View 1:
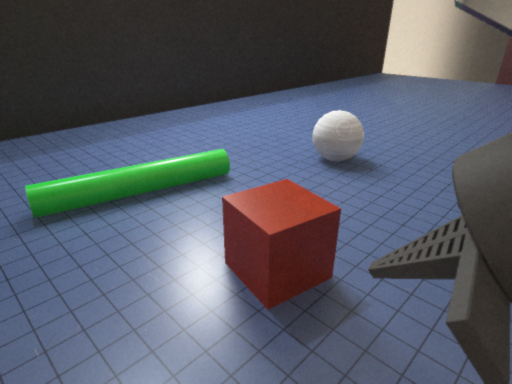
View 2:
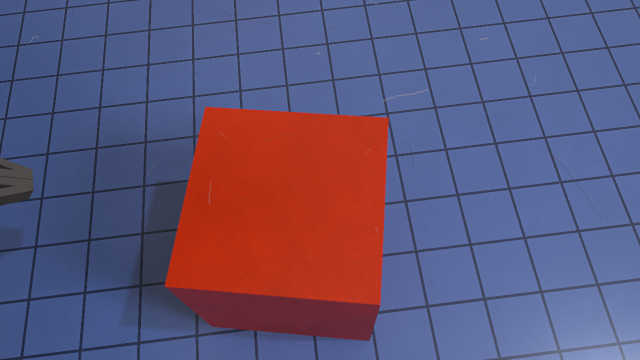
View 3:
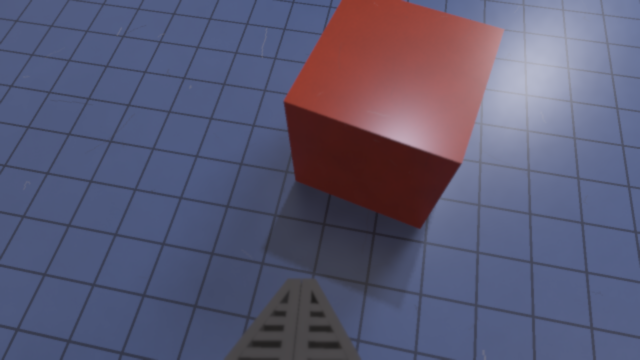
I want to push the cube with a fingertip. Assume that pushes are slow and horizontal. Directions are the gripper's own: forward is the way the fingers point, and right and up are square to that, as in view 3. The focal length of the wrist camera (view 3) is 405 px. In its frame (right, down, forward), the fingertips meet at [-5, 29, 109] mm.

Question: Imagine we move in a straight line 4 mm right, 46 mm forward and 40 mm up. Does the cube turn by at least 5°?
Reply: Yes
